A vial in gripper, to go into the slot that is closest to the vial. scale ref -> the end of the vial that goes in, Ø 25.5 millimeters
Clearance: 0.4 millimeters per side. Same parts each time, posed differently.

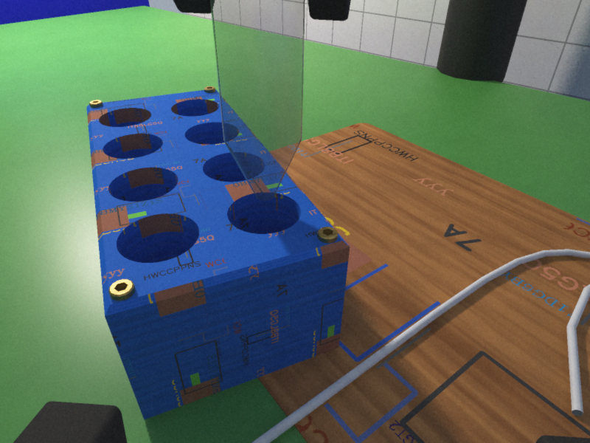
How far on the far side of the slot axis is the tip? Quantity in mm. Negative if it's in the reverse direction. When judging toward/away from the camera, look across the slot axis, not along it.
3
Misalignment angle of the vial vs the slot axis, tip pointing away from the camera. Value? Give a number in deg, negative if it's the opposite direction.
0
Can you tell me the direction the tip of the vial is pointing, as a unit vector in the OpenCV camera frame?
[-0.01, 0.81, 0.59]

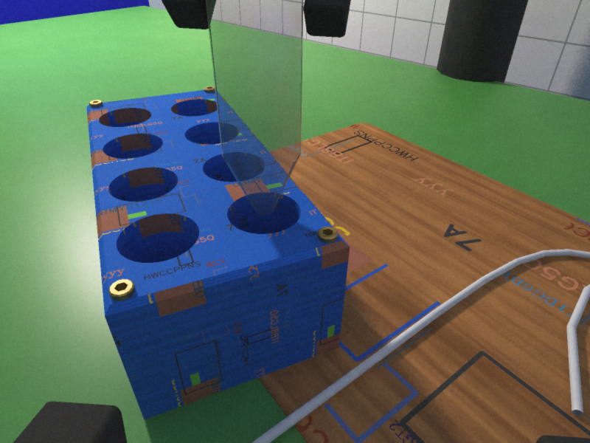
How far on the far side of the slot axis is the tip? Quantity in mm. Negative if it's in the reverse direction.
0
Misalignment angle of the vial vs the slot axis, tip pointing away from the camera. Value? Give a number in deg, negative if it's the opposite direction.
0
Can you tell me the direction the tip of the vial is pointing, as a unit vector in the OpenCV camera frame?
[-0.01, 0.81, 0.59]

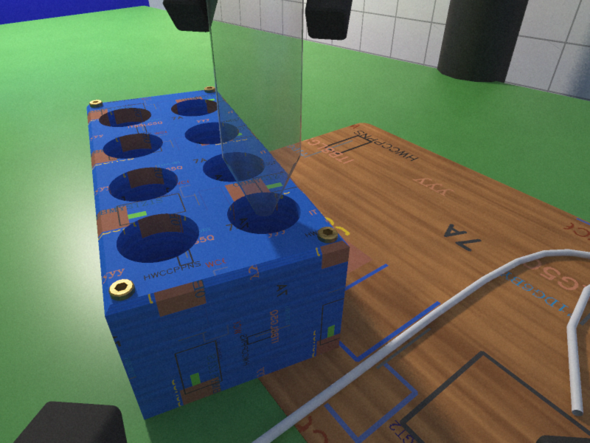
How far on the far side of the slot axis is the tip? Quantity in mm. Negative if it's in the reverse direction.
0
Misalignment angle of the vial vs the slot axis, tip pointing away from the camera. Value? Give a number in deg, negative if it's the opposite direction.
0
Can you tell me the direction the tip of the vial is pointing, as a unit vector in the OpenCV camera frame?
[-0.01, 0.81, 0.59]

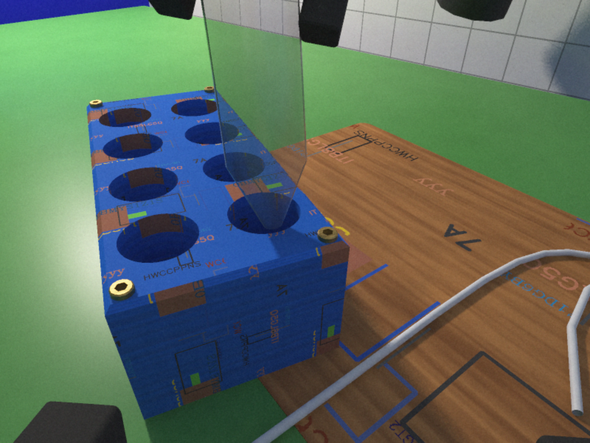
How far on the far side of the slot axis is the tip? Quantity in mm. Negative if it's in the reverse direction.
-9
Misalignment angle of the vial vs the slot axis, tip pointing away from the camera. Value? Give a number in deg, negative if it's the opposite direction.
-7
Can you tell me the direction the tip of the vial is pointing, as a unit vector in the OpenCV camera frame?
[0.06, 0.87, 0.49]

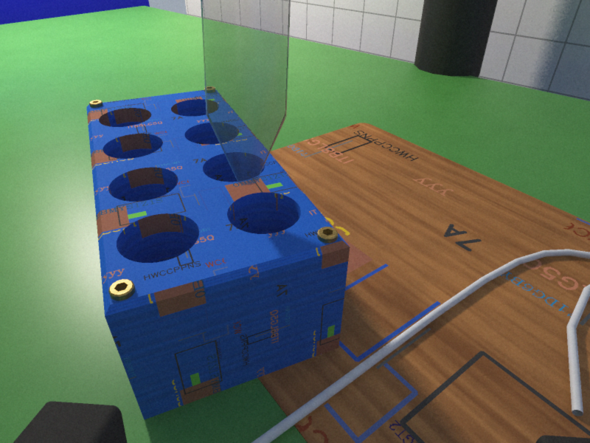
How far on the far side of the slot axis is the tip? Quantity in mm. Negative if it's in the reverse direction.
2
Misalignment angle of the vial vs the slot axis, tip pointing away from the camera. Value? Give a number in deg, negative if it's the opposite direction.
-10
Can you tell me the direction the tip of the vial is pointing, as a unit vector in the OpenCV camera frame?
[-0.05, 0.90, 0.44]

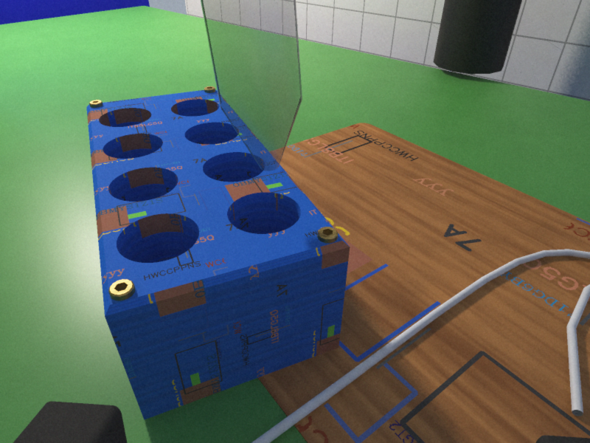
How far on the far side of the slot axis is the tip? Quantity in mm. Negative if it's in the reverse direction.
4
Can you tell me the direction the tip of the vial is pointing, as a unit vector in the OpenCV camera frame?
[0.08, 0.81, 0.59]
